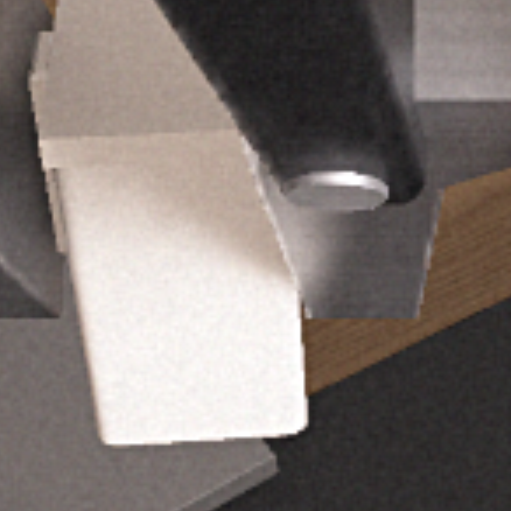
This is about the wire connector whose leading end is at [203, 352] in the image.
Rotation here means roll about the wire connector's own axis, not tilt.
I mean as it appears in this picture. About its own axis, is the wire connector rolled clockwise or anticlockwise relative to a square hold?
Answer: Anticlockwise
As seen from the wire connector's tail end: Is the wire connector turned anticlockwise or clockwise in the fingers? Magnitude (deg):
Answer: 6° anticlockwise
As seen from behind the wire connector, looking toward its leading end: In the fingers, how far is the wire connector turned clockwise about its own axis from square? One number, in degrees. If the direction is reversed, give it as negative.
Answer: -6
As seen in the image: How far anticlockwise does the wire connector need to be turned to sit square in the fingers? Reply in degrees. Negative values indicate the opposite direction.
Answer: -6
